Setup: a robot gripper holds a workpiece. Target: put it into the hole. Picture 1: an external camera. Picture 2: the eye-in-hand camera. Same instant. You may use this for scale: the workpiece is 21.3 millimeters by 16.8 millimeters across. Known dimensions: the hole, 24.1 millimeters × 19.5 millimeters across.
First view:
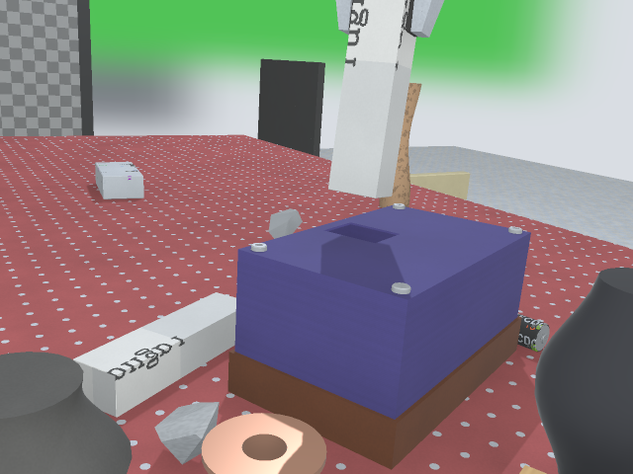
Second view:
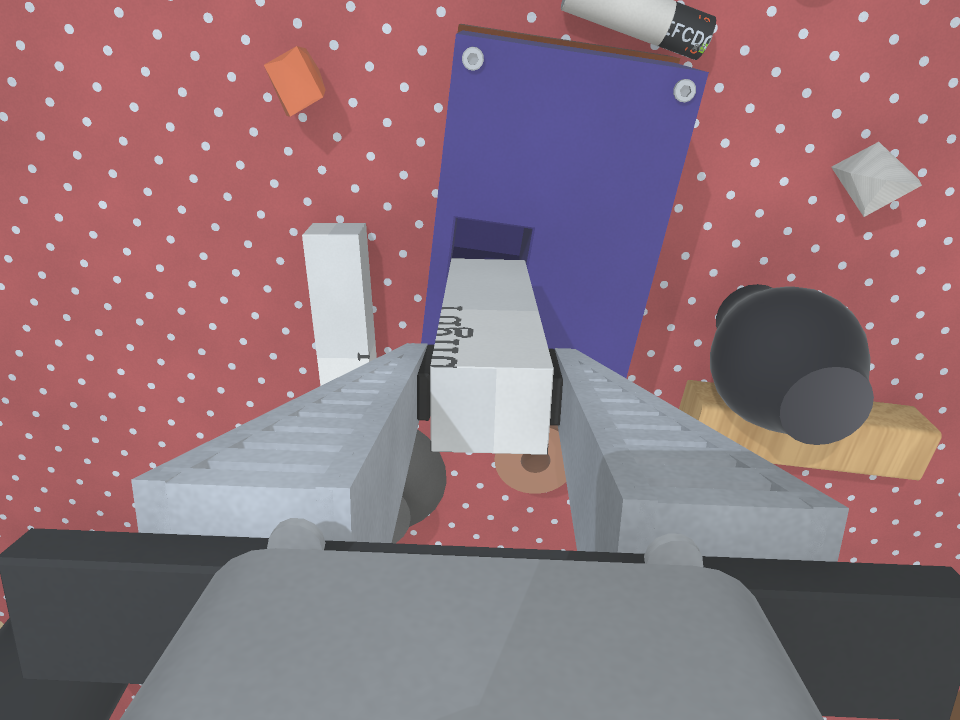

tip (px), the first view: (360, 193)
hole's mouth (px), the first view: (362, 232)
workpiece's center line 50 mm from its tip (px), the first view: (378, 68)
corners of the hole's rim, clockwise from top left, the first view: (325, 230), (350, 222), (398, 233), (374, 242)
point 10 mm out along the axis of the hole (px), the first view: (364, 209)
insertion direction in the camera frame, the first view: [-0.06, 0.96, 0.27]
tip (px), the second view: (487, 287)
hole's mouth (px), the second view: (489, 254)
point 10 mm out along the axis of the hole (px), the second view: (489, 264)
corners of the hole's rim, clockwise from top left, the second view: (455, 218), (532, 229), (522, 288), (448, 277)
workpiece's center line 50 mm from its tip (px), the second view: (488, 343)
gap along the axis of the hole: 17.6 mm
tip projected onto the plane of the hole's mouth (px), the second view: (488, 267)
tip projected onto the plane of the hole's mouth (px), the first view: (356, 234)
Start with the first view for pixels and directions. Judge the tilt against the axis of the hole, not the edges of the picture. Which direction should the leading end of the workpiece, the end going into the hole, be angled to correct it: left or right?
right
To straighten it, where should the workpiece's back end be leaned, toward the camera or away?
It should be leaned toward the camera.
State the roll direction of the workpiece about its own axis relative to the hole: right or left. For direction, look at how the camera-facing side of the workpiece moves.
right
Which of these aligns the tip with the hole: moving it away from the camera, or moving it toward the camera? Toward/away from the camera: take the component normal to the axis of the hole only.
away
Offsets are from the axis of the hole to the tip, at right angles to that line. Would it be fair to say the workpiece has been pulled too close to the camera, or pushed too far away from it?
pulled
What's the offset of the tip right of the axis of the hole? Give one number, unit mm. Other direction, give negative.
-2.2
